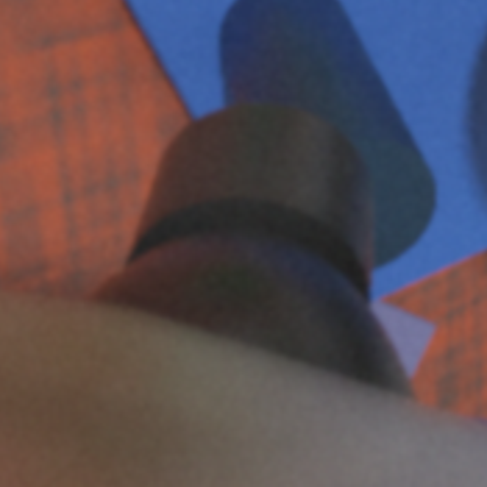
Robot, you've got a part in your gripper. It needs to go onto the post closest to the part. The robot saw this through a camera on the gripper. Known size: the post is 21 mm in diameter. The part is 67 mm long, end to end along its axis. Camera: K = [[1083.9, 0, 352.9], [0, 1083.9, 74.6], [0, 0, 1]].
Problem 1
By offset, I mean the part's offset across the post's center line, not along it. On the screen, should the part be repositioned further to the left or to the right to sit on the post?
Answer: It should be repositioned further to the right.
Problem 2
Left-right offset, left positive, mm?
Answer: 10 mm
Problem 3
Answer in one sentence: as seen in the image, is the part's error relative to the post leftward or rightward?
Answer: Its error is leftward.
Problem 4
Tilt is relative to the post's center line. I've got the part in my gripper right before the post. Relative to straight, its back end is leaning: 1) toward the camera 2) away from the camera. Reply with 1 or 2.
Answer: 1
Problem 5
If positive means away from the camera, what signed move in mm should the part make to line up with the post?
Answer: +10 mm
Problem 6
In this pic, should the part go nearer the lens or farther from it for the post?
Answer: Farther
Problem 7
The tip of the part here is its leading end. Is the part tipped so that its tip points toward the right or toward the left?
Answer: Its tip points toward the right.
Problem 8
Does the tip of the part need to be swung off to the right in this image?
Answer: No.
